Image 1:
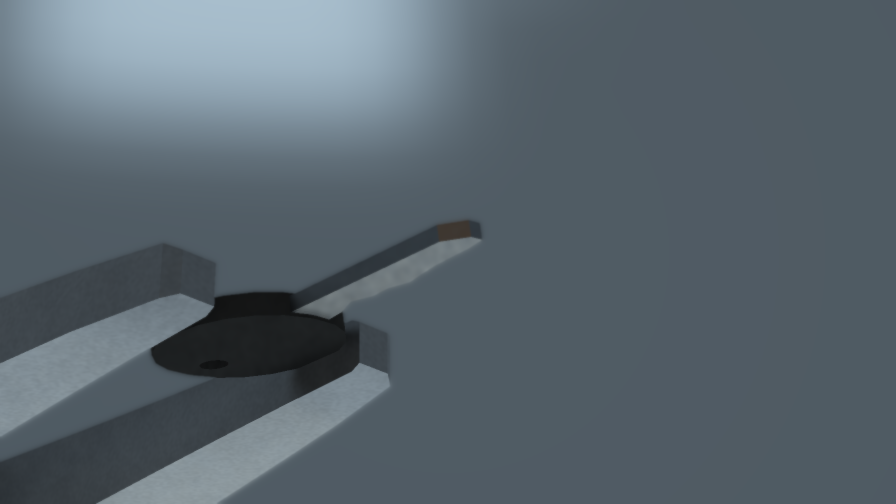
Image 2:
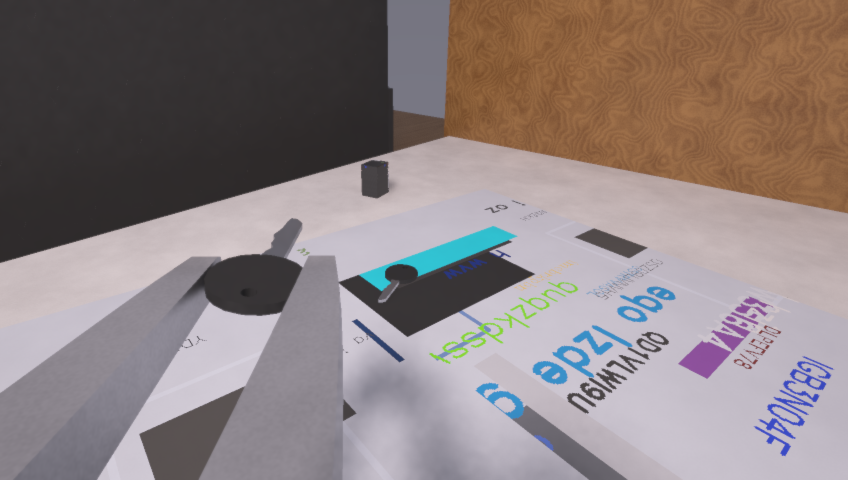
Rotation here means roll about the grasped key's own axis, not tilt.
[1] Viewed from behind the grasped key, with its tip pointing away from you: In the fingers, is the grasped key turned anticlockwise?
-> No
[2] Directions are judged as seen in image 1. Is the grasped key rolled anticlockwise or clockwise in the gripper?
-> Anticlockwise
